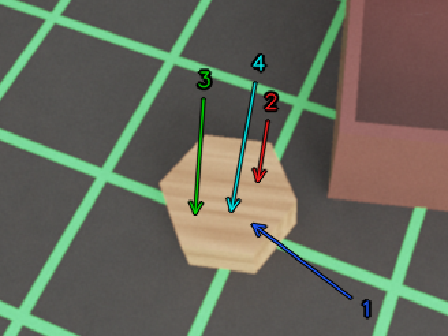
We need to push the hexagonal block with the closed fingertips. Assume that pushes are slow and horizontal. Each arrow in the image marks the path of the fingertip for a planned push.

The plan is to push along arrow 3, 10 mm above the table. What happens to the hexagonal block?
It slides, and turns counterclockwise by about 35° (seen from above).

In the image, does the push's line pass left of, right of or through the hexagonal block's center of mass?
Left of it

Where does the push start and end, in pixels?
From [203, 98] to [195, 213]
